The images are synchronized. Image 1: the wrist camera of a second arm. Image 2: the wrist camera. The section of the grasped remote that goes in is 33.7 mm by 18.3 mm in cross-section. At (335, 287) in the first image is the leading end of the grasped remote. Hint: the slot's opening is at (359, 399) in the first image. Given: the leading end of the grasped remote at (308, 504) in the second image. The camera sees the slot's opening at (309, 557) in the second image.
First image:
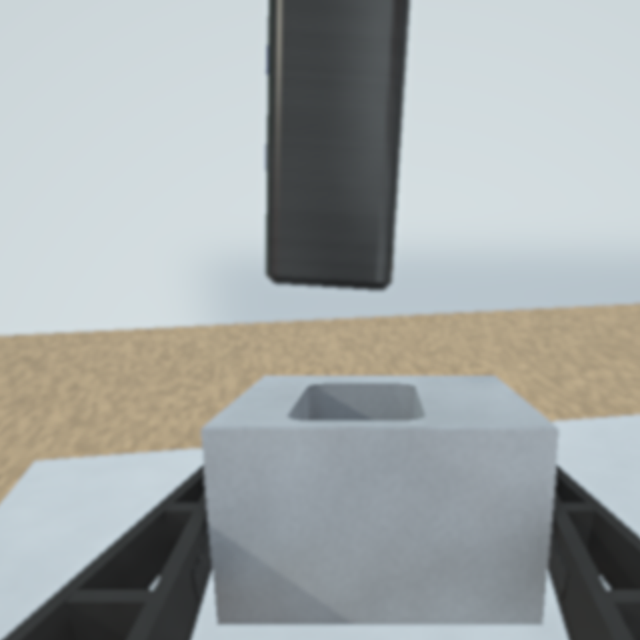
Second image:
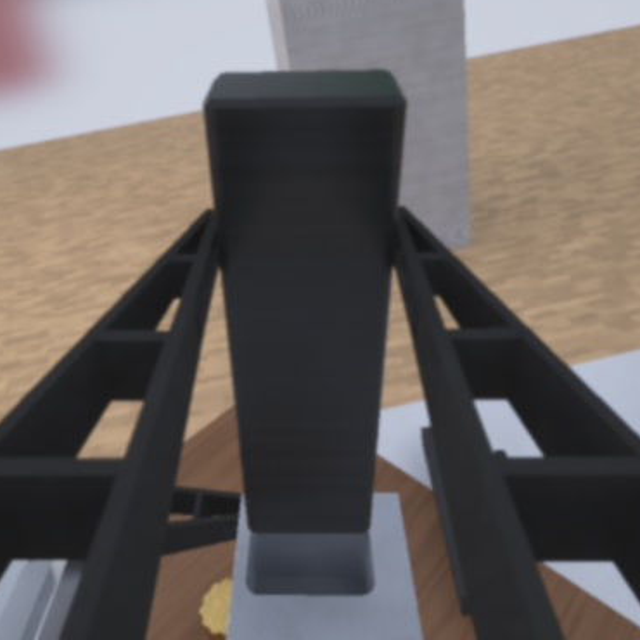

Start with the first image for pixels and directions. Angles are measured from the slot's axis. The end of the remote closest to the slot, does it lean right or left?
It leans left.
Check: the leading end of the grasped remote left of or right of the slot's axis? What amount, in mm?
Left, 3.8 mm
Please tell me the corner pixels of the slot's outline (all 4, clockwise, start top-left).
(309, 383), (414, 383), (427, 421), (283, 421)
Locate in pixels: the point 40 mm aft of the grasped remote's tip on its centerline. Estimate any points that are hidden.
(346, 2)
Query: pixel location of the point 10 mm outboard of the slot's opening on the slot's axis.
(358, 340)
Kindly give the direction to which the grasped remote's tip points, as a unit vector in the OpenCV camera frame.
[-0.06, 0.95, 0.29]
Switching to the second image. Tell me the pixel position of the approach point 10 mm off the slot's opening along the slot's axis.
(309, 536)
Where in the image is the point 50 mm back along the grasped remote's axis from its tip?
(307, 376)
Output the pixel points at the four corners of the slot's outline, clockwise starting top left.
(250, 524), (368, 524), (376, 595), (244, 595)
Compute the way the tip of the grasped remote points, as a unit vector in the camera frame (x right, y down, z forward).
[0.02, 0.86, 0.51]
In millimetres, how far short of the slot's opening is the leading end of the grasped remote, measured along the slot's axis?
18.6 mm
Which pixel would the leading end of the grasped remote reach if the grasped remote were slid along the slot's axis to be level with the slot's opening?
(309, 545)
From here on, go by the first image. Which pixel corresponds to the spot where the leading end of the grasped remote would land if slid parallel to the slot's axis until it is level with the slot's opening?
(337, 399)
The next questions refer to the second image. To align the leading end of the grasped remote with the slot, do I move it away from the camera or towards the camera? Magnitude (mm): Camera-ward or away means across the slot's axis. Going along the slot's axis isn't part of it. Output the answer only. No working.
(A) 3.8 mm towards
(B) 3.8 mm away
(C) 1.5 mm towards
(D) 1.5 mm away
A
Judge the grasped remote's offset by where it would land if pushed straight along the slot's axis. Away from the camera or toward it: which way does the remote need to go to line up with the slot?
toward
